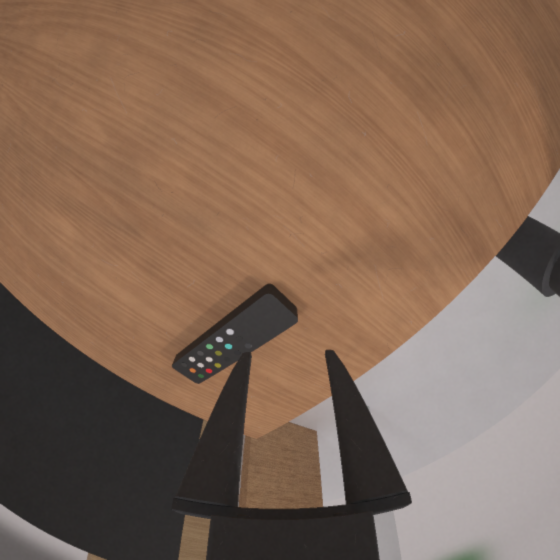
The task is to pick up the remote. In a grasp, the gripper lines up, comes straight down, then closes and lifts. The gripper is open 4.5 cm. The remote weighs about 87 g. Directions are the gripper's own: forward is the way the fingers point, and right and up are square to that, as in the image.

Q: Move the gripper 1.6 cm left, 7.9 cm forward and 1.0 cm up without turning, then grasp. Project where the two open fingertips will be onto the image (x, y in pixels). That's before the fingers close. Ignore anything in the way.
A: (240, 278) and (293, 276)

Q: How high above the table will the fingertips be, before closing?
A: 0.7 cm

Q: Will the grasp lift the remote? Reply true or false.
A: false

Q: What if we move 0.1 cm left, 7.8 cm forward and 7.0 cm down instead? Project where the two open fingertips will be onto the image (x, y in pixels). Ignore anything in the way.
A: (265, 346) and (309, 344)

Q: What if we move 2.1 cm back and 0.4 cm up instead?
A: (246, 376) and (329, 374)

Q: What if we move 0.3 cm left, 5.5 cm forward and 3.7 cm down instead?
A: (258, 338) and (309, 336)

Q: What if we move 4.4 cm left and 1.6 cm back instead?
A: (177, 371) and (250, 374)
